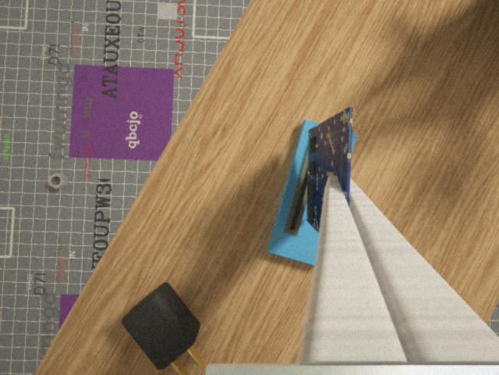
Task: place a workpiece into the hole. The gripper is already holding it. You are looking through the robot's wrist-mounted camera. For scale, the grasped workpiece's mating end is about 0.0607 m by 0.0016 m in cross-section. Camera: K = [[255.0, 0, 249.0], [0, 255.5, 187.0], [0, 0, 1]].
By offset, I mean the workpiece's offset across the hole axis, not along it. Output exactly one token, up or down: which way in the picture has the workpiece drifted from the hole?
up
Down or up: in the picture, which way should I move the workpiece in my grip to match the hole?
down
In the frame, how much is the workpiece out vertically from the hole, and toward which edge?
6.2 mm, toward the top edge
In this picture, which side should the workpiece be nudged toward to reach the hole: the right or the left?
It should be nudged toward the left.
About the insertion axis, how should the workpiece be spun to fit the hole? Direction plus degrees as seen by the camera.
CW 16°
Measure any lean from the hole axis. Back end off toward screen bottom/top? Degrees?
Toward screen bottom, 7°
